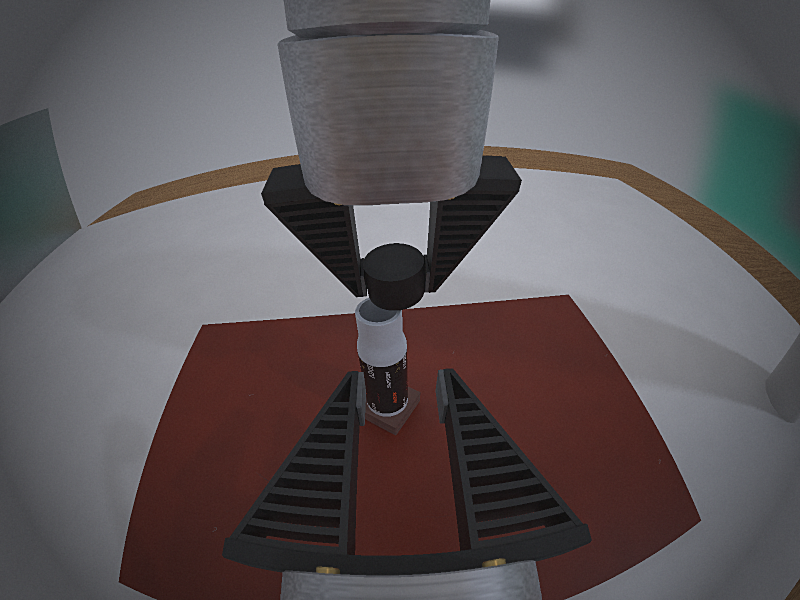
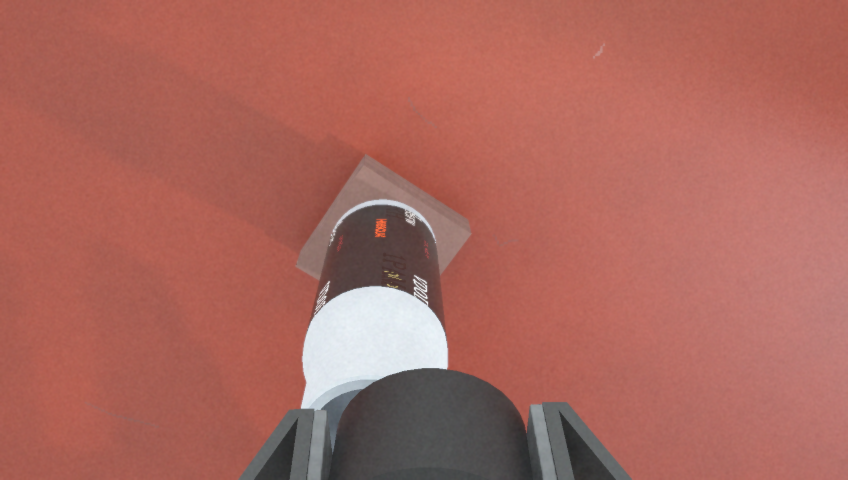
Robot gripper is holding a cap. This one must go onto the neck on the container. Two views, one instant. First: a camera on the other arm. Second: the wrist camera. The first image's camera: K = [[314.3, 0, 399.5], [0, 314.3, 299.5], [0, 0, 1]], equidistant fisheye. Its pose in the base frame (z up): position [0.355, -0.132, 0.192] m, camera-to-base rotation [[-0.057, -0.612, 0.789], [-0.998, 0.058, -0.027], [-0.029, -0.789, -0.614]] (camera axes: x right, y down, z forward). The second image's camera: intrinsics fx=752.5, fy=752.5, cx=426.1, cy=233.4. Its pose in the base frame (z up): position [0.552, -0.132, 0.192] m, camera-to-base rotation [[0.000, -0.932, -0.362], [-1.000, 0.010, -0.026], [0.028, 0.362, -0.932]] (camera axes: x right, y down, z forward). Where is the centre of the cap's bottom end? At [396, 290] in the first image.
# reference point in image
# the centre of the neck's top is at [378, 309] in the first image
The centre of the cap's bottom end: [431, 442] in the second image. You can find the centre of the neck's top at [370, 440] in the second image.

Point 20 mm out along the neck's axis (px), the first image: [375, 276]
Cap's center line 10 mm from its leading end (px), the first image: [394, 275]
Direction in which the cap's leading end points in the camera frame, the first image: [0.07, 0.70, 0.71]
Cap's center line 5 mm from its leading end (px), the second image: [431, 467]
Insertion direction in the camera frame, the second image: [-0.03, -0.36, 0.93]
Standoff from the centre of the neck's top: 7.5 mm
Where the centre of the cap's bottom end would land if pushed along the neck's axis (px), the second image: [429, 412]
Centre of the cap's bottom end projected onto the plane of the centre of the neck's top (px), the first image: [396, 302]
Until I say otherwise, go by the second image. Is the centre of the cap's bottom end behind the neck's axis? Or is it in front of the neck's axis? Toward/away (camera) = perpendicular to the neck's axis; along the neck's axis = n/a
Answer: In front
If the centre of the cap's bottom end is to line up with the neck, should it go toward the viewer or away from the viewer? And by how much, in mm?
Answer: 5.3 mm away
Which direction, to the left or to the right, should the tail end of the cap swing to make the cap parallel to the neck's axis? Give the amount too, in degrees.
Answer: 2.4° right
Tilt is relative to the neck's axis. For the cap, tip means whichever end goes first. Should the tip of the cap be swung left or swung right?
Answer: It should be swung left.
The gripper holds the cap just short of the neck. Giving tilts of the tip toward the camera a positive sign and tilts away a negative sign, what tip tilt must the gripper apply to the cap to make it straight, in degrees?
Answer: -7.2°
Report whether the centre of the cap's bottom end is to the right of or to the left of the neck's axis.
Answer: Right
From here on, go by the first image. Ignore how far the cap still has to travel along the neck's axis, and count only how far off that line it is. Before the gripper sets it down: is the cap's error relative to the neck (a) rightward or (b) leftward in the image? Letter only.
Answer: a
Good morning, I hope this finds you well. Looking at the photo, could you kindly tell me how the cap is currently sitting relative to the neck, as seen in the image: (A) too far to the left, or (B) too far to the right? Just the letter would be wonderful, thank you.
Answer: B
